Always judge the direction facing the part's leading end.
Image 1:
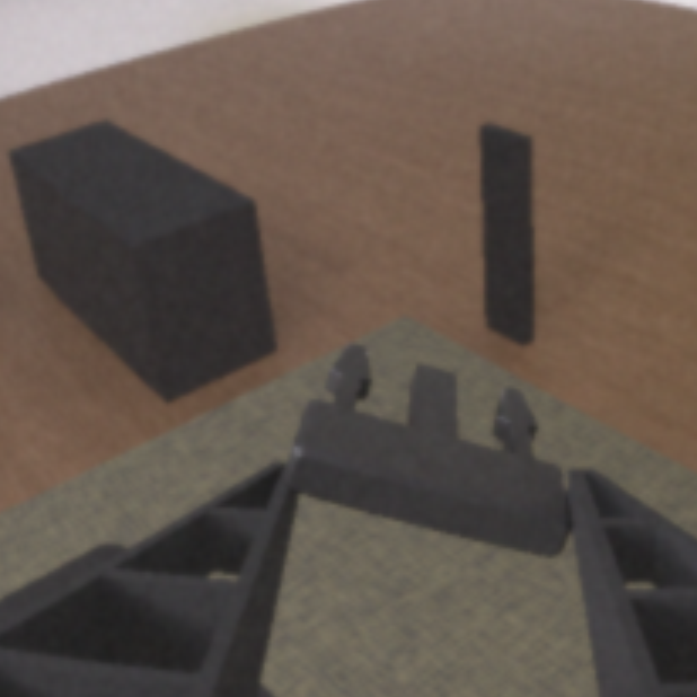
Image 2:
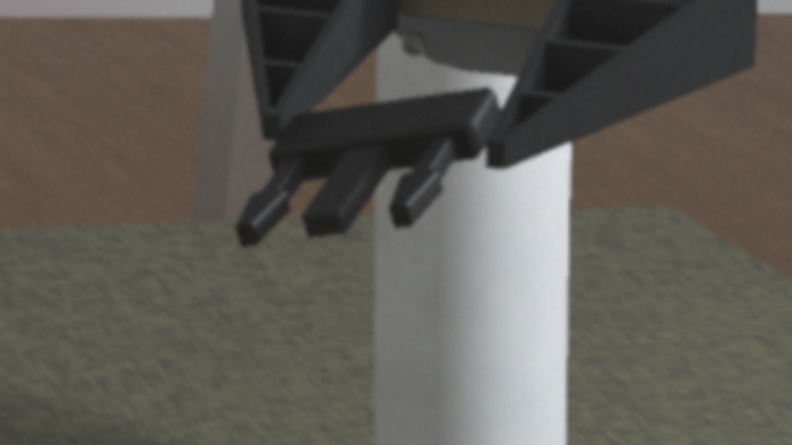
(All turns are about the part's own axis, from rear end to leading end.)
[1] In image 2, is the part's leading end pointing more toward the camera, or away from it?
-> toward

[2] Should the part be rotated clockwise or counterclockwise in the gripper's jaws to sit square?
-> clockwise
